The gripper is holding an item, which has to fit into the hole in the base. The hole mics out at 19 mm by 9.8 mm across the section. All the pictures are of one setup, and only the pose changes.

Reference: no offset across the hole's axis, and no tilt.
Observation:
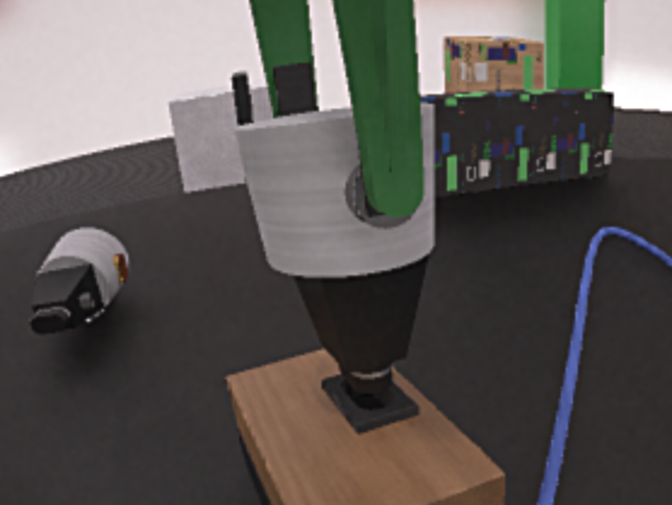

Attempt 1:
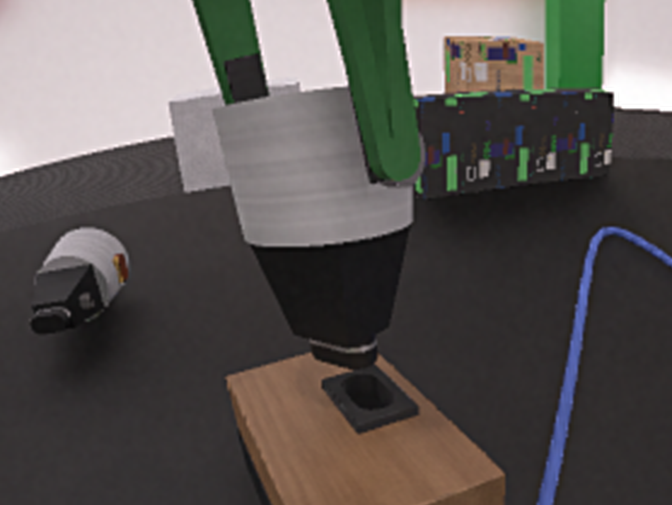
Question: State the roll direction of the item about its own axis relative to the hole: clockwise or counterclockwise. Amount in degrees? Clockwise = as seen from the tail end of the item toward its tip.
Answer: Counterclockwise, 26°
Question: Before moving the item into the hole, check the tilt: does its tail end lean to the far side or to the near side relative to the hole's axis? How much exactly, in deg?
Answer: Far side, 3°
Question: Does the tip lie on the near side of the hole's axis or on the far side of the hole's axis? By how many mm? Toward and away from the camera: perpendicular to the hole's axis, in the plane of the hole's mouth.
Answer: Far side, 3 mm
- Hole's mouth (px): (367,391)
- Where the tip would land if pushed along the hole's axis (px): (348,388)

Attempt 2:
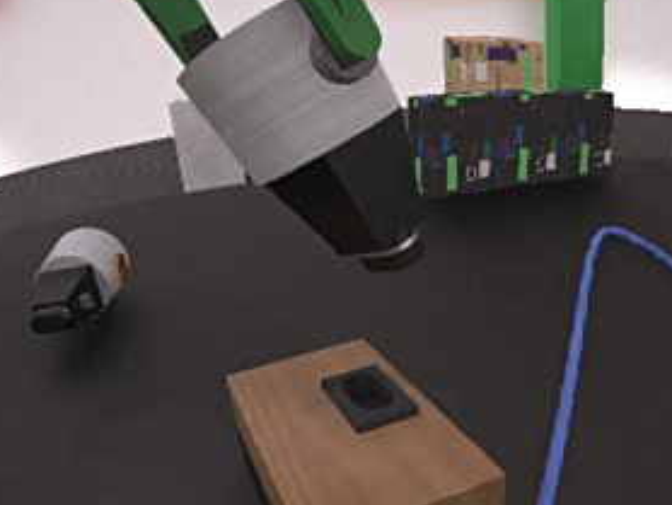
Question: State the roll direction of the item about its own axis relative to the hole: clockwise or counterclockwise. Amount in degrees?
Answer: Counterclockwise, 17°
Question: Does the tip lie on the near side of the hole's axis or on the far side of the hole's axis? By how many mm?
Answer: Far side, 10 mm
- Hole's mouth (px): (367,391)
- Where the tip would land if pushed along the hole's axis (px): (405,368)

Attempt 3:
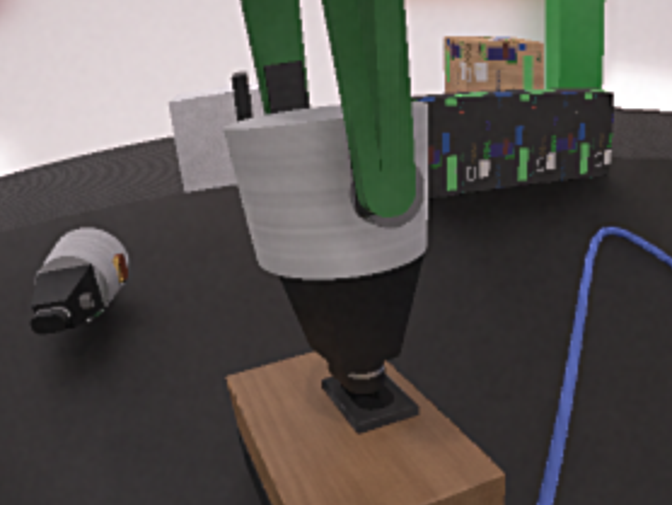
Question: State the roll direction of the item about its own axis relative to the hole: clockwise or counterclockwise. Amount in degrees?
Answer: Counterclockwise, 7°
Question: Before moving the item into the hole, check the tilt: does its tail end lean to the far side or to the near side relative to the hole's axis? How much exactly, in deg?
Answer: Near side, 1°
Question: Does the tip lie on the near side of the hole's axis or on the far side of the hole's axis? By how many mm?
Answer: Near side, 1 mm
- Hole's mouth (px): (367,391)
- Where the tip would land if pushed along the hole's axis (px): (358,393)
